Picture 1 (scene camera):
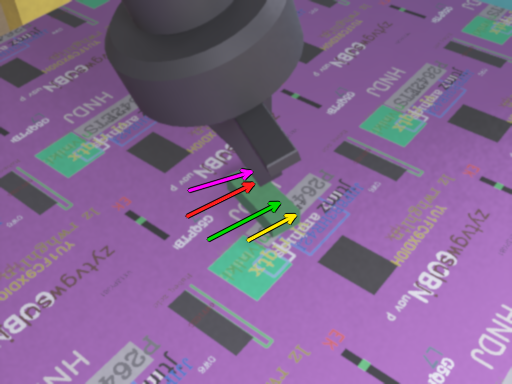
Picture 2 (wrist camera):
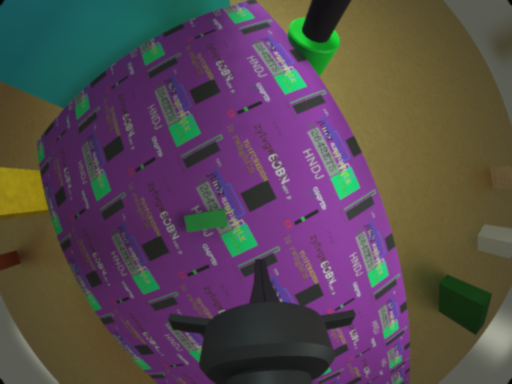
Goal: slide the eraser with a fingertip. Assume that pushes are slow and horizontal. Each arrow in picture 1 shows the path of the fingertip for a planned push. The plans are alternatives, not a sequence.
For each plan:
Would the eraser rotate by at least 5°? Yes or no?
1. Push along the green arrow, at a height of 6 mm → Yes
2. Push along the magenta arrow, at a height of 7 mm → Yes
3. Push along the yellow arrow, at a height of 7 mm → Yes
